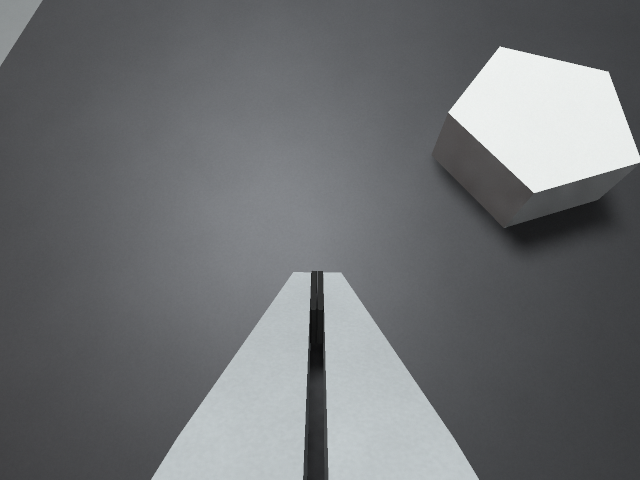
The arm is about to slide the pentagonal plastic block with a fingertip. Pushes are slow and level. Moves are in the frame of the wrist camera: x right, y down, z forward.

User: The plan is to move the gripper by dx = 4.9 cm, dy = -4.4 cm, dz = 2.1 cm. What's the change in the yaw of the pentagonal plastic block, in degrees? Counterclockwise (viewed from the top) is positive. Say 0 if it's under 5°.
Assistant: -15

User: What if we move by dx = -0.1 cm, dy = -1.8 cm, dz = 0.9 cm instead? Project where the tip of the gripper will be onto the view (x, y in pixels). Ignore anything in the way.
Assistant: [313, 225]
